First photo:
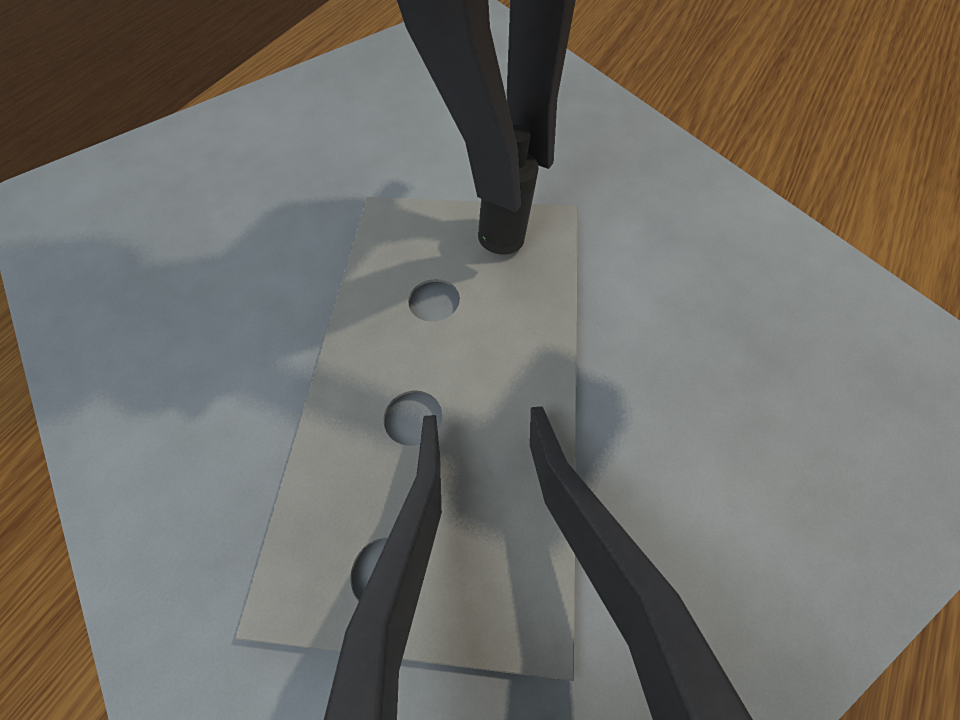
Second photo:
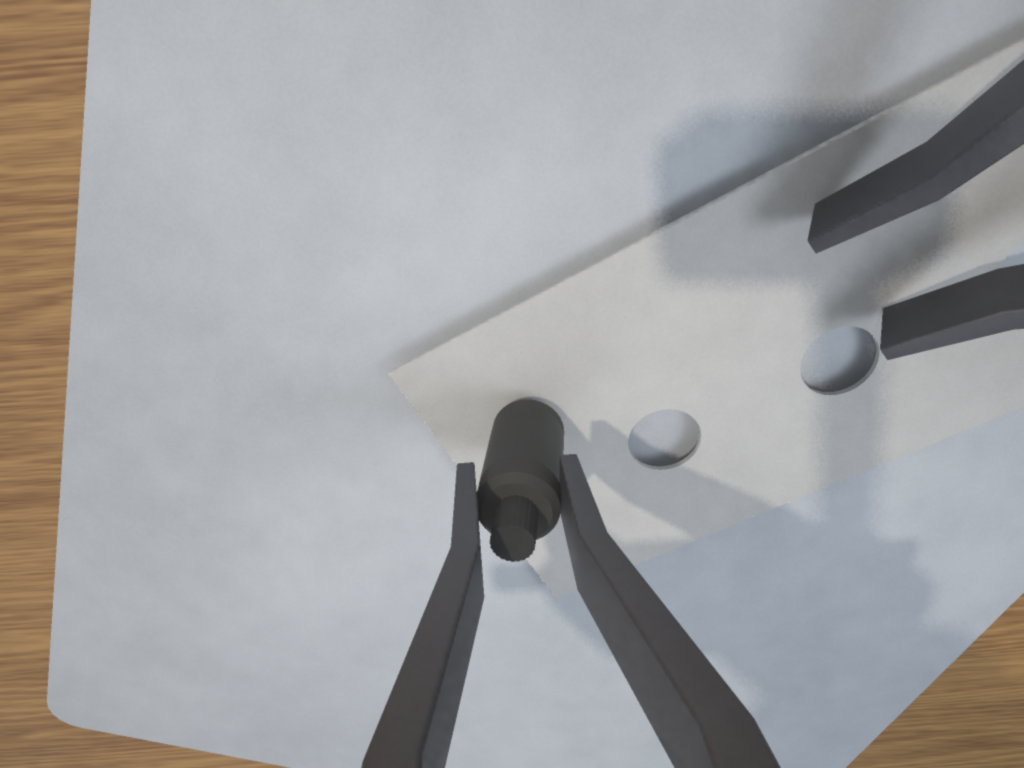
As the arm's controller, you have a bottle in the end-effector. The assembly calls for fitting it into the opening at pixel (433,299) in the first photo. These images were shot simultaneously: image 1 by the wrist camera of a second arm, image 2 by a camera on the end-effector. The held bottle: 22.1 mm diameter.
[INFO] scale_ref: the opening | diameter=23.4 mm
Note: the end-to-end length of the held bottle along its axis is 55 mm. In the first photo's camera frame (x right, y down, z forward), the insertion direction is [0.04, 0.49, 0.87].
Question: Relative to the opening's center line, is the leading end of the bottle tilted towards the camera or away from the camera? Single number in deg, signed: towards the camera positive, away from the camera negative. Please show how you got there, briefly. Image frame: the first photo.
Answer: Leading end at (500,240)
50 mm back along its center line: (514,145)
If it were straight, that would be at (500,150)
The difference has a component of 4.1 px away from the camera
At about 1.73 px/mm, that's 4.1 / 1.73 = 2.4 mm
Its tail end leans asin(2.4 / 50) = 3° that way, so its leading end points towards the camera
Answer: 3
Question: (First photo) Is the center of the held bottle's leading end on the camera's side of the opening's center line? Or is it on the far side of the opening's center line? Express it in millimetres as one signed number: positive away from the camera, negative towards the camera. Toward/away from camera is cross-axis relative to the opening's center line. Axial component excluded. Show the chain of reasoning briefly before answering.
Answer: The first photo: leading end at (500,240), opening at (433,299)
The second photo: leading end at (528,428), opening at (664,440)
Let g be the gap along the axis, d the offset away from the first photo's camera, and s the offset to the right in the first photo
s ≈ 33.4 mm
In the first photo it looks 21.3 mm out along the axis: 0.6 g + 0.8 d - 0.1 s = 21.3
In the second photo it looks -37.4 mm across the axis (right is positive): -0.96 d - 0.29 s = -37.4
Solving: g = 2.6 mm, d = 28.9 mm
Answer: 28.9
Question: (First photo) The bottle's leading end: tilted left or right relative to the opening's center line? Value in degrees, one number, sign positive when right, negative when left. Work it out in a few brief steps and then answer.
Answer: Leading end at (500,240)
50 mm back along its center line: (514,145)
If it were straight, that would be at (500,150)
The difference has a component of 14.9 px right
At about 2.58 px/mm, that's 14.9 / 2.58 = 5.8 mm
Its tail end leans asin(5.8 / 50) = 7° that way, so its leading end points left
Answer: -7
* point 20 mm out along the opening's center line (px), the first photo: (428,271)
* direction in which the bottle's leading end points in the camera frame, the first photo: [-0.07, 0.53, 0.84]
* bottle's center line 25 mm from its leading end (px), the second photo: (522,472)
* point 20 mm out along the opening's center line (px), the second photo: (679,478)
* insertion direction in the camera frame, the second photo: [-0.02, -0.49, 0.87]
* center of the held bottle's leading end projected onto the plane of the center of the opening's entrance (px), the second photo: (528,423)
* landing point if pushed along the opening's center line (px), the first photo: (500,244)
